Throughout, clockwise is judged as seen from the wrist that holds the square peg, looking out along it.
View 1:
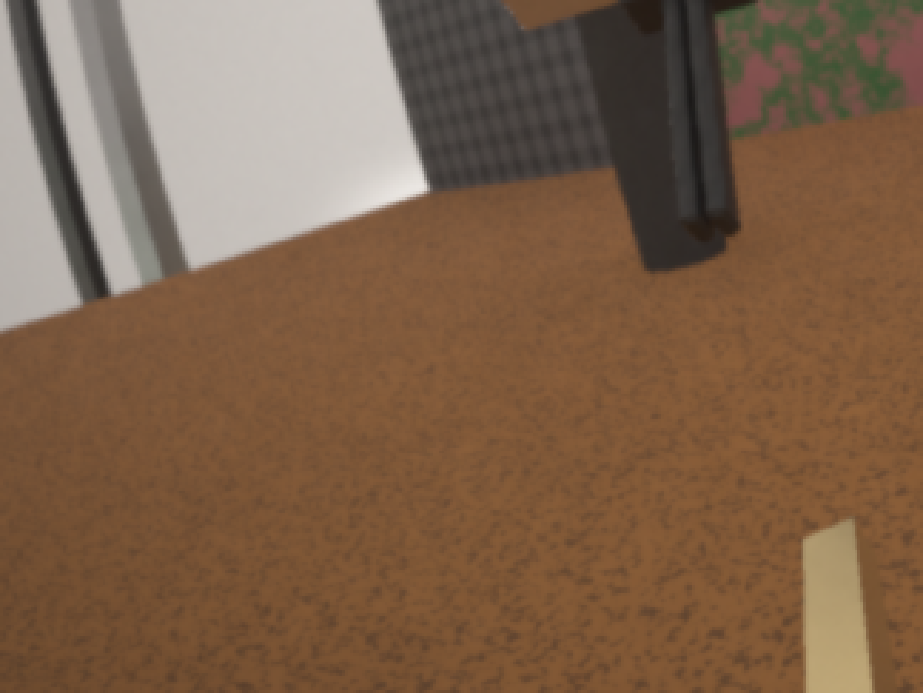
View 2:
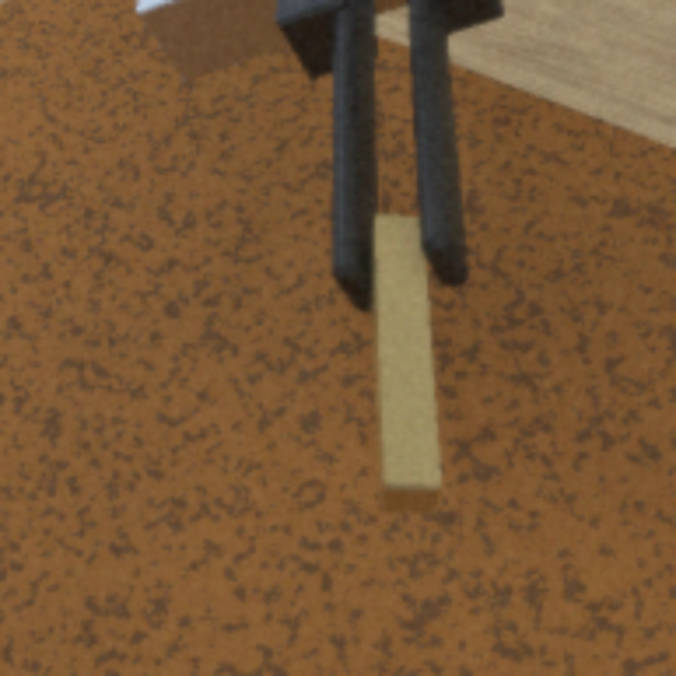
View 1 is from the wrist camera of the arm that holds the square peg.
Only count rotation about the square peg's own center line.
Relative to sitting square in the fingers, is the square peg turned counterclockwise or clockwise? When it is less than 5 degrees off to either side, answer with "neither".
counterclockwise
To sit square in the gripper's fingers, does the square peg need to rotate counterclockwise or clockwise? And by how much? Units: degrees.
28 degrees clockwise
